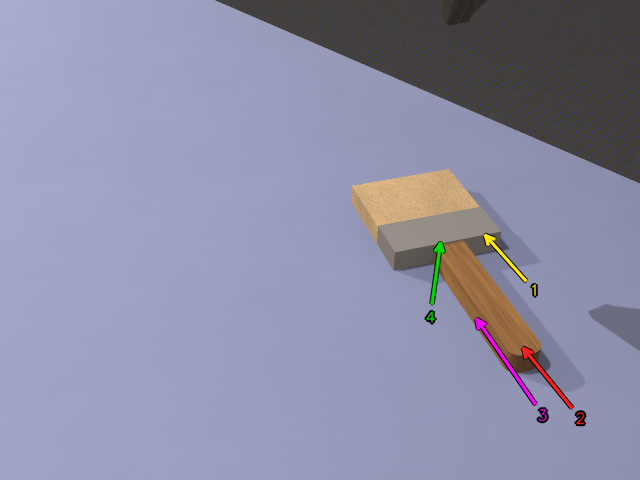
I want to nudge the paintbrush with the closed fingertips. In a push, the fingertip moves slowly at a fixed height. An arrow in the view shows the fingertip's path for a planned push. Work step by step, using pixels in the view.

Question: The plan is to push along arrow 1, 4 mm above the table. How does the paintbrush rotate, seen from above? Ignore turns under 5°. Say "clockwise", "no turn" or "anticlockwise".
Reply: Center of mass: (441, 241)
Path: (525, 280) to (485, 235)
Looking along the push, its line passes 28 mm right of the center of mass.
Pushing on the right turns it counterclockwise.
Answer: anticlockwise
